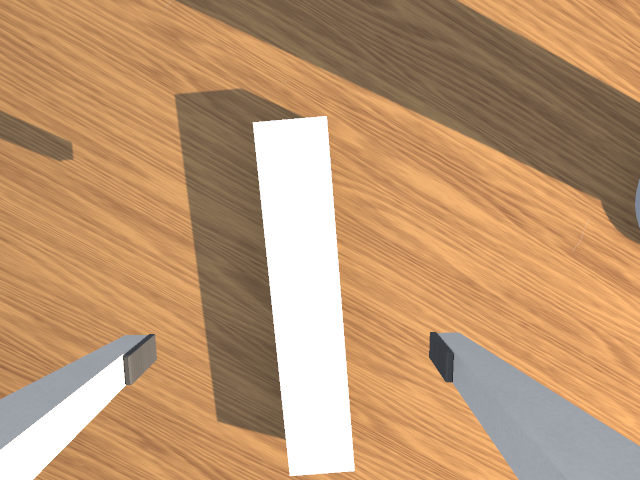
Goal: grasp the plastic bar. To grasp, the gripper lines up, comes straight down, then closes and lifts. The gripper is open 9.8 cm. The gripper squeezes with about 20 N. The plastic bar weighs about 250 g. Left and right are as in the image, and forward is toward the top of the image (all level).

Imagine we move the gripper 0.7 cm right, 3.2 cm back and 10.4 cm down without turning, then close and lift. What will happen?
It's held firmly, and lifts cleanly.

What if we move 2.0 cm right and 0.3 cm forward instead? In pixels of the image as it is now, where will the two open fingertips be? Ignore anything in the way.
[210, 338] and [483, 336]

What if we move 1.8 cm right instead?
[207, 346] and [479, 344]
